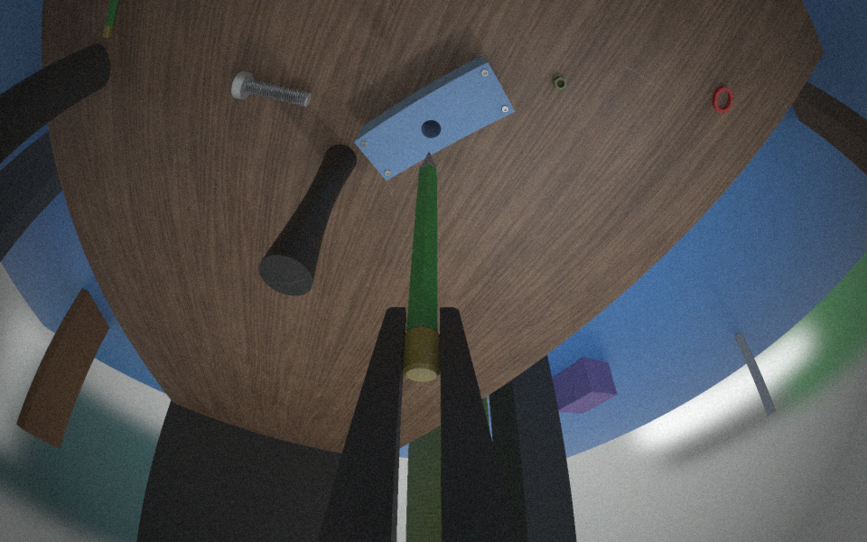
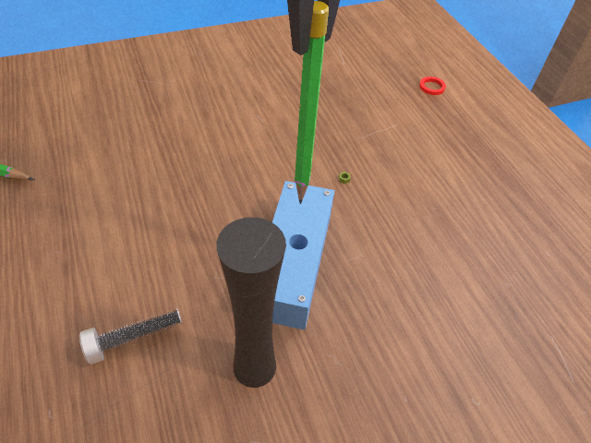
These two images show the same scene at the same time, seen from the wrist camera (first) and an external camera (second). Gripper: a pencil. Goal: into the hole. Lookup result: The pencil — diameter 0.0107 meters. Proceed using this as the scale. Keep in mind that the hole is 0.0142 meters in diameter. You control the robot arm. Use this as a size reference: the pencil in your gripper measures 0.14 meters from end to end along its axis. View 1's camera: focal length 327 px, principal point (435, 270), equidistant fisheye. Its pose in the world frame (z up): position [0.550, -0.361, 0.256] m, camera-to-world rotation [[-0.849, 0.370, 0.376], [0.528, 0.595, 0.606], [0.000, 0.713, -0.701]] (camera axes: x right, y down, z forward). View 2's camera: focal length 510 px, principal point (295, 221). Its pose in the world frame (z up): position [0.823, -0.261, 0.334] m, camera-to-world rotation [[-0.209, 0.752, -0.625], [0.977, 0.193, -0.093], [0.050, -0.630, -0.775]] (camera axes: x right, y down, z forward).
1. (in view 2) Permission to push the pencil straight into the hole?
Yes. It's lined up and straight, so push it straight in.

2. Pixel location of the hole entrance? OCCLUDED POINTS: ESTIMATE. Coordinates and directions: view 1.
(431, 129)

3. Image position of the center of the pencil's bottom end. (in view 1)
(429, 152)

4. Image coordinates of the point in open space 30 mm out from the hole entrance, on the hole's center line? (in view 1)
(430, 145)

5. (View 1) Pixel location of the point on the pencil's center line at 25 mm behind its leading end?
(428, 172)

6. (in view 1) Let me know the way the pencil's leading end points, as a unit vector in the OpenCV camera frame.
[0.00, -0.71, 0.70]

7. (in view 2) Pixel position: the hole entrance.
(298, 241)

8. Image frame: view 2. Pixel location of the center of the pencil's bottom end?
(300, 203)

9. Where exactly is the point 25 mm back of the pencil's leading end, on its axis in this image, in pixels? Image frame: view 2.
(302, 177)

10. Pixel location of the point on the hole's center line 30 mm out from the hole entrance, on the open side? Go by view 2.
(300, 216)

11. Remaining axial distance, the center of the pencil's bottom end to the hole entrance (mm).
43 mm

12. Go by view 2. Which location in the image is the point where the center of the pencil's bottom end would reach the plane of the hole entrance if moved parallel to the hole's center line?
(297, 241)

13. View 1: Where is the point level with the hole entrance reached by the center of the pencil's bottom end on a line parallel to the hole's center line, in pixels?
(430, 128)
